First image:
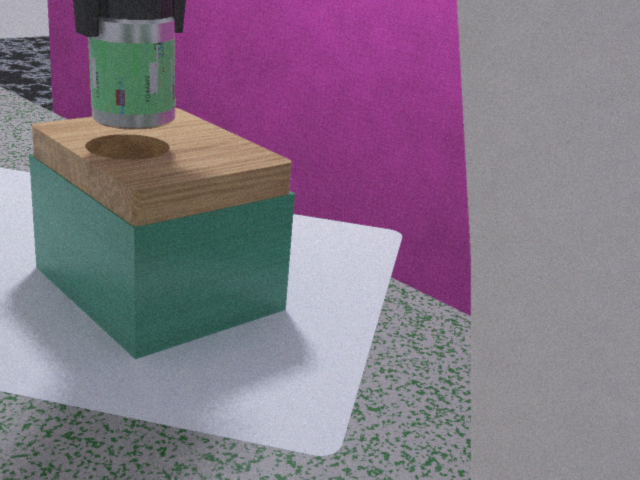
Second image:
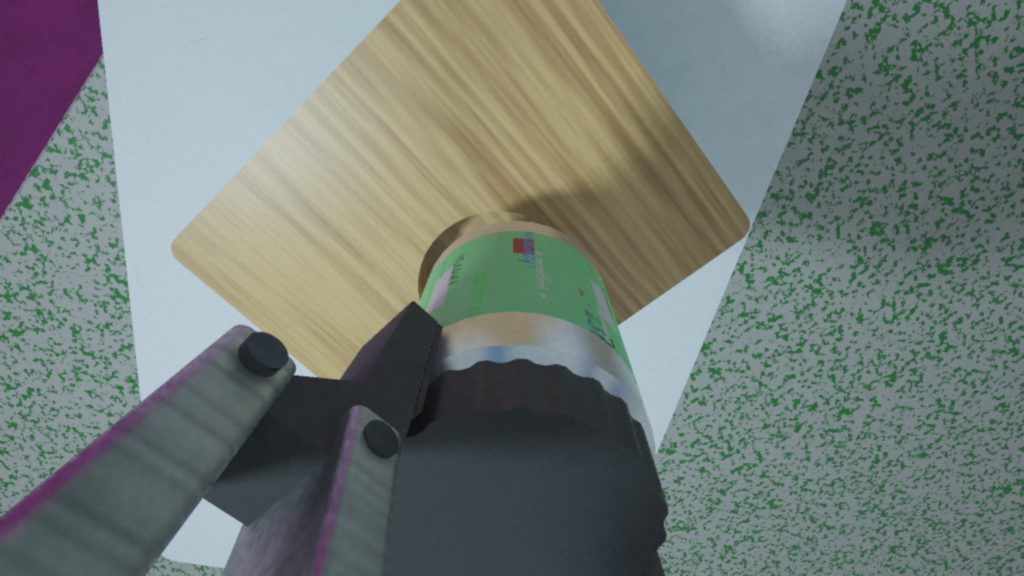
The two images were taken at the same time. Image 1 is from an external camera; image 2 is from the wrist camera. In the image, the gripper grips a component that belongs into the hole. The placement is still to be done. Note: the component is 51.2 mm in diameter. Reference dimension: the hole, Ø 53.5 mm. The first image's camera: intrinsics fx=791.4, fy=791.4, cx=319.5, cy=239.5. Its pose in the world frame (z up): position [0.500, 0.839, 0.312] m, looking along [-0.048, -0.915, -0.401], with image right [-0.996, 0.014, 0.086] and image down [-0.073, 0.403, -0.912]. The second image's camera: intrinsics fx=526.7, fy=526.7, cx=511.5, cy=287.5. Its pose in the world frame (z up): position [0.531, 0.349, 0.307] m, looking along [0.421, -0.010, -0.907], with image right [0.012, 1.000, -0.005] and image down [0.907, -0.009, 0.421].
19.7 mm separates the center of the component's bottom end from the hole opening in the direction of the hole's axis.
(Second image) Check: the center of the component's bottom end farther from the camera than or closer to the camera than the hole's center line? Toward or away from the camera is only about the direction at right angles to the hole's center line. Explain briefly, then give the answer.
The second image: leading end at [515, 303], hole at [499, 290]
The first image: leading end at [134, 119], hole at [127, 146]
Let g be the gap along the axis, d the offset away from the second image's camera, and s the offset to the right in the second image
s ≈ 4.8 mm
In the second image it looks 3.4 mm out along the axis: 0.43 g + 0.9 d - 0.03 s = 3.4
In the first image it looks 16.9 mm out along the axis: 0.95 g + 0.08 d - 0.29 s = 16.9
Solving: g = 19.7 mm, d = -5.5 mm
Final answer: closer

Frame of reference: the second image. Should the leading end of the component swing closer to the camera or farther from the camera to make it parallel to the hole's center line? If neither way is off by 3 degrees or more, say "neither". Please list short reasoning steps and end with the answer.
Leading end at [515, 303]
50 mm back along its center line: [513, 417]
If it were straight, that would be at [515, 413]
The difference has a component of 4.1 px farther from the camera
At about 3.97 px/mm, that's 4.1 / 3.97 = 1.0 mm
Its back end leans asin(1.0 / 50) = 1° that way, so its leading end points closer to the camera
Final answer: neither

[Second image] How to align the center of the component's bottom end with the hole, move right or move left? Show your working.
Leading end at [515, 303], hole at [499, 290]
Gap along the axis ≈ 19.7 mm
Pushed straight in, it lands at [515, 275]
Its miss has a component of 14.8 px right
Scale that way ≈ 3.08 px/mm
Offset = 14.8 / 3.08 = 4.8 mm
Final answer: left
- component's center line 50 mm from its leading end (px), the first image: [132, 39]
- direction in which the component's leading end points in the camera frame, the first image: [-0.07, 0.92, 0.40]
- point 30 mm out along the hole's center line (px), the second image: [496, 336]
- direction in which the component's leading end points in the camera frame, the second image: [0.01, -0.44, 0.90]
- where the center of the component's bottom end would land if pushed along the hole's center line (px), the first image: [134, 149]
